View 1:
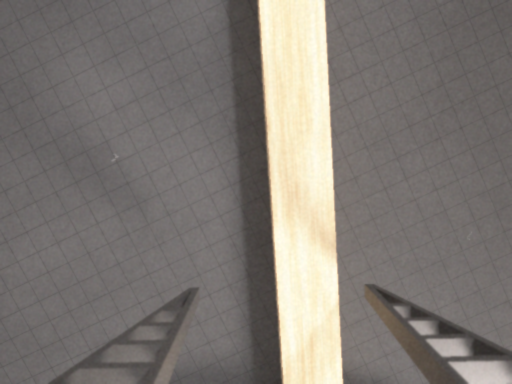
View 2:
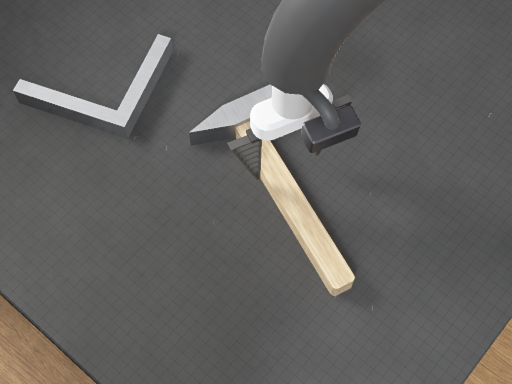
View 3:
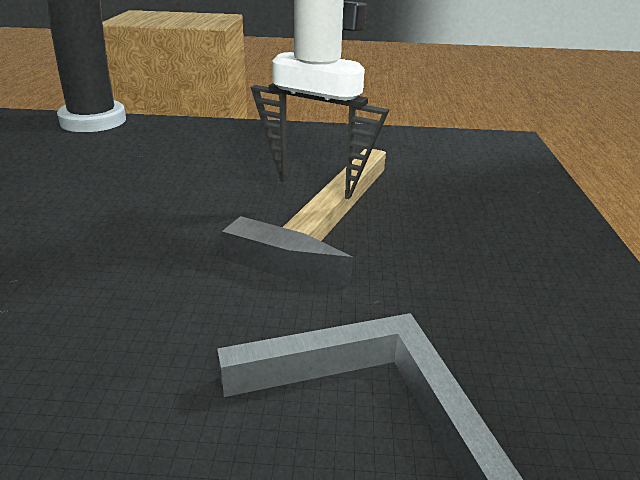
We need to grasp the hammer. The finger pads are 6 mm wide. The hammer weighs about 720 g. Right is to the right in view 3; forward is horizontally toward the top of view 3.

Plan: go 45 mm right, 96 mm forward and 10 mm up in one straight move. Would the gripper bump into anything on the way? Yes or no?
No
